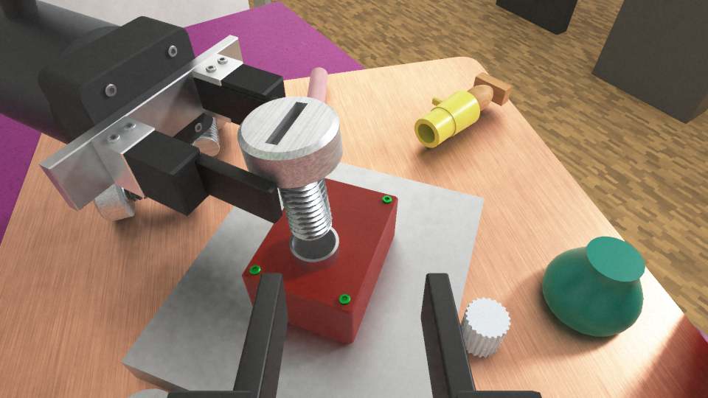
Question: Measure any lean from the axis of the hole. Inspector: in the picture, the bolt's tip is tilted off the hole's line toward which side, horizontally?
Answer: Right
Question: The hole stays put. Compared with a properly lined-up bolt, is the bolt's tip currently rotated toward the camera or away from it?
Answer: The tip is rotated 3° toward the camera.
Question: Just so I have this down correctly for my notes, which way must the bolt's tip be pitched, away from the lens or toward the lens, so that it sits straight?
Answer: Away
